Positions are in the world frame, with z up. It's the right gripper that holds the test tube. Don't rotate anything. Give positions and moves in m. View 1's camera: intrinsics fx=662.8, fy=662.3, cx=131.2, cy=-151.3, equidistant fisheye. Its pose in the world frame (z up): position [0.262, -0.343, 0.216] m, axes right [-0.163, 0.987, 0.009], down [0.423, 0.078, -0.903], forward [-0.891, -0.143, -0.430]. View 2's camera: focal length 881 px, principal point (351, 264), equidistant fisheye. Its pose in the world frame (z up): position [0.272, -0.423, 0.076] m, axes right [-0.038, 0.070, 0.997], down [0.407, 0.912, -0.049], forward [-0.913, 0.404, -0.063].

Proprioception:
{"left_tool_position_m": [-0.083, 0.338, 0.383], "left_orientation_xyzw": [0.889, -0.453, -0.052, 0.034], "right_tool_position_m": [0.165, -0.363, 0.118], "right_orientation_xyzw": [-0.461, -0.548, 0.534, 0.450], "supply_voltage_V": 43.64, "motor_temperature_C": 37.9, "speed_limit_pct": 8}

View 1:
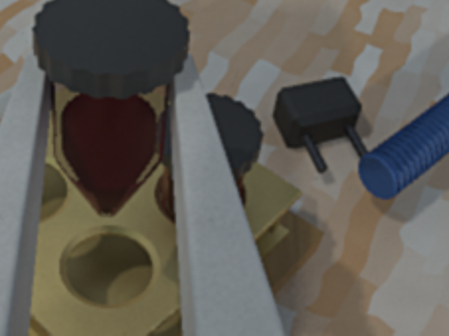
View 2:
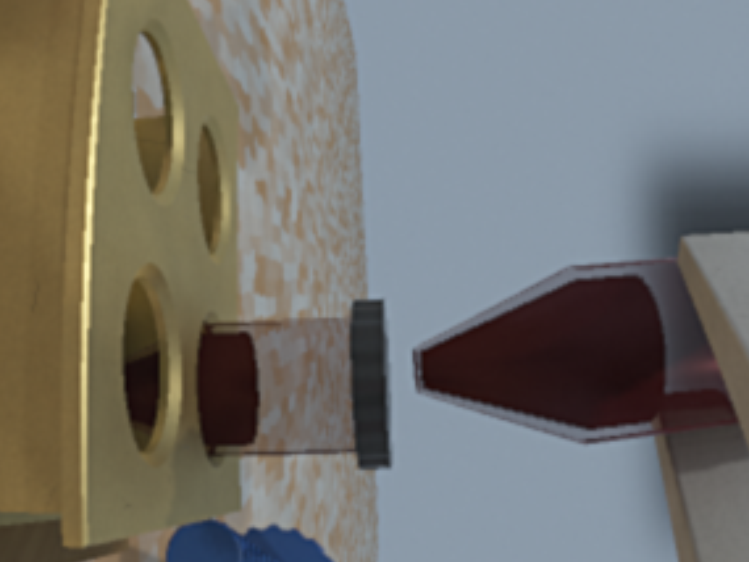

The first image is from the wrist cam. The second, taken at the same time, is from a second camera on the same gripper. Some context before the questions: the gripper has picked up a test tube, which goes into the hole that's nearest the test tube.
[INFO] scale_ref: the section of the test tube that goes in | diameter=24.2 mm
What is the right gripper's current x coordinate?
0.165 m
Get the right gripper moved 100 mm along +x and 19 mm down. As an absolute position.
[0.265, -0.363, 0.099]
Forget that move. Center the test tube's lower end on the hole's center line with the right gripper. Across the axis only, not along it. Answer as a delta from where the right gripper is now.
[-0.003, 0.000, 0.000]
